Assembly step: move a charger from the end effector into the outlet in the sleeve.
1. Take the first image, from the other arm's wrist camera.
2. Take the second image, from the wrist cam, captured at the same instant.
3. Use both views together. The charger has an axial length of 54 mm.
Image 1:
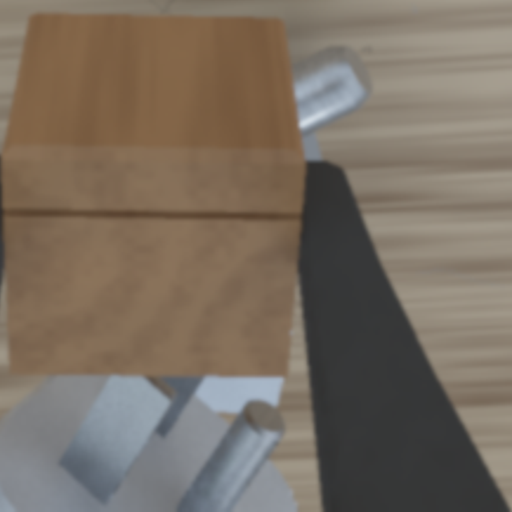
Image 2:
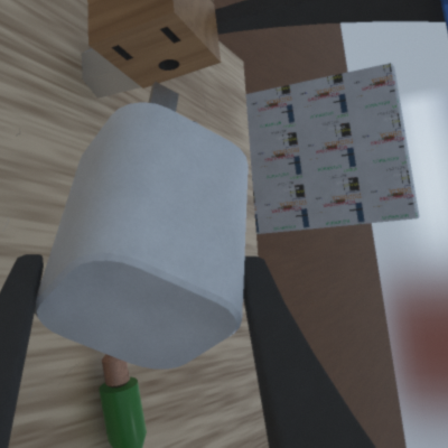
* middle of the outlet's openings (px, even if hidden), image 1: [151, 286]

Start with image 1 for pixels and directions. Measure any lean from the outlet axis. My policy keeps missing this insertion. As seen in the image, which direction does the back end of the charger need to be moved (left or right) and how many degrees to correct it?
Right, 24 degrees
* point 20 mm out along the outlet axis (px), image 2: [162, 130]

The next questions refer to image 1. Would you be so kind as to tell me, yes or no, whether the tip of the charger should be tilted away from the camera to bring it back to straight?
No

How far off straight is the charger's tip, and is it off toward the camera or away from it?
2°, away from the camera
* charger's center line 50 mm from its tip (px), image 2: [137, 300]

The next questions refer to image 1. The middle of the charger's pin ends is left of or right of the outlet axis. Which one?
right

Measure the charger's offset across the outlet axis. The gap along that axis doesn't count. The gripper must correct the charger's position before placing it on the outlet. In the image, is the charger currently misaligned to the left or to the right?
To the right
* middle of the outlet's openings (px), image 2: [157, 54]
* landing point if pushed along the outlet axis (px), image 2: [167, 69]
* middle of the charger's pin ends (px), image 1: [220, 376]
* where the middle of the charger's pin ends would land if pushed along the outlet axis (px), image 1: [225, 278]
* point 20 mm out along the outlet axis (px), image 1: [147, 437]
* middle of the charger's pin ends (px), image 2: [170, 115]
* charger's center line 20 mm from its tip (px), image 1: [137, 504]
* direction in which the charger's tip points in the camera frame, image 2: [0.14, -0.70, 0.71]

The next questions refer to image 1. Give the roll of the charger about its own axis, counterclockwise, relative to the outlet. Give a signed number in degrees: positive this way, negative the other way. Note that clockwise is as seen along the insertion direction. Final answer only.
31

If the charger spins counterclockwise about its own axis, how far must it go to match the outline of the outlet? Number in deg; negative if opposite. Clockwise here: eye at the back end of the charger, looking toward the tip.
-31

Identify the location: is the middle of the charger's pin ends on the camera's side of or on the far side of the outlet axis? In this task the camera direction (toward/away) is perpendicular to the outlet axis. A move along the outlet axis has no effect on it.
far side
